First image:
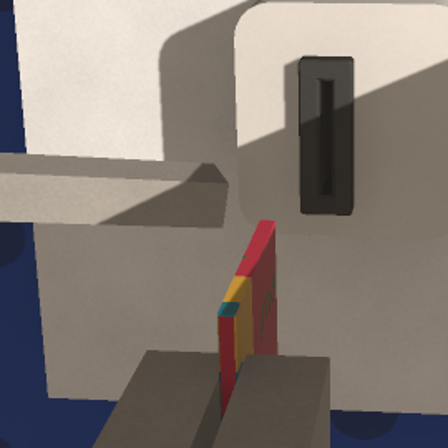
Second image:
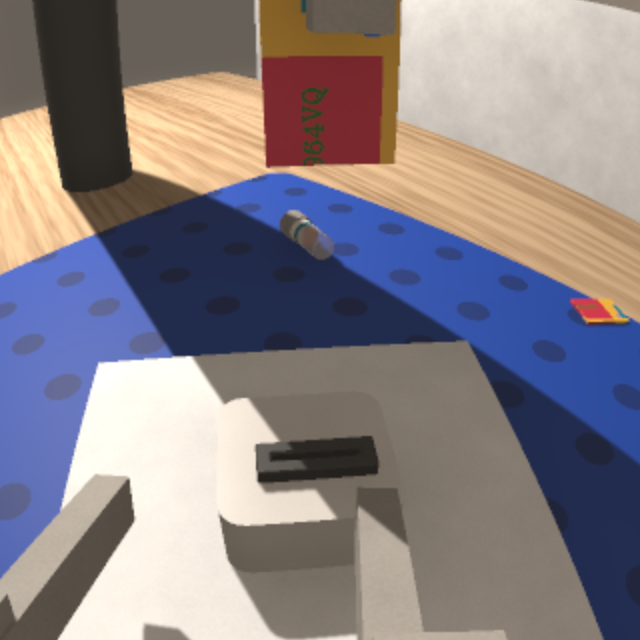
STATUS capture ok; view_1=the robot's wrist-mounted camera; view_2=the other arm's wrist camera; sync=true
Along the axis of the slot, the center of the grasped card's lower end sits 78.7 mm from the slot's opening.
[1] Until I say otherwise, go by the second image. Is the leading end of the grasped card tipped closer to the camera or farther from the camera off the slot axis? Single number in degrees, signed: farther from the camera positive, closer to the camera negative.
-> 0
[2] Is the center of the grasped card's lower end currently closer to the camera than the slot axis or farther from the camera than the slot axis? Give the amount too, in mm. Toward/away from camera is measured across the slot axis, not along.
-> farther, 0.2 mm
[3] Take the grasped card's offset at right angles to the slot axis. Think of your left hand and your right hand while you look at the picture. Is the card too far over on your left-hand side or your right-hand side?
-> It's too far over on the right-hand side.
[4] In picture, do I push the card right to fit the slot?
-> No
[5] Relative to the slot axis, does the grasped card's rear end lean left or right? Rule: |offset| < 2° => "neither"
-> neither
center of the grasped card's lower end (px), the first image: (269, 301)
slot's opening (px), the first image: (325, 139)
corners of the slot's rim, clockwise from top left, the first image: (319, 81), (331, 81), (331, 196), (320, 196)
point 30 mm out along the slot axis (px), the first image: (308, 184)
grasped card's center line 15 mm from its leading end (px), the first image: (252, 347)
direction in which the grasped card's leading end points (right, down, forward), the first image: [0.09, -0.29, 0.95]
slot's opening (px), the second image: (316, 453)
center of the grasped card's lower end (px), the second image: (330, 163)
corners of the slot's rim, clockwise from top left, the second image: (271, 453), (360, 446), (361, 453), (271, 459)
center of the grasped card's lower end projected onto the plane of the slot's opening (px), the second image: (321, 453)
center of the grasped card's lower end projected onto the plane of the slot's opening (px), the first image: (325, 146)
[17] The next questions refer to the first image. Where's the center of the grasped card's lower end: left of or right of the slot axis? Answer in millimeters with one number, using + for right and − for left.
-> +0.5
